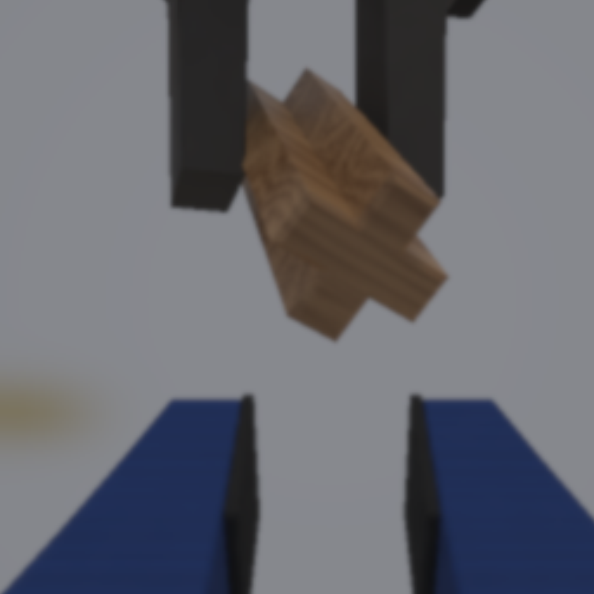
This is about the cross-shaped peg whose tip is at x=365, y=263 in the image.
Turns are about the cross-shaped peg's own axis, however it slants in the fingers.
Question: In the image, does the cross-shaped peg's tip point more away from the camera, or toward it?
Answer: toward

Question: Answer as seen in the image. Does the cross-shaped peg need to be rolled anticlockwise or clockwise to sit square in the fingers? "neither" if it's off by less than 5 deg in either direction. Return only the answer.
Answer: anticlockwise

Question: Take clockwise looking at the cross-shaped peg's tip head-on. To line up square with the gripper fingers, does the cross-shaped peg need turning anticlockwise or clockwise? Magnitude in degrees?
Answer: anticlockwise, 26 deg
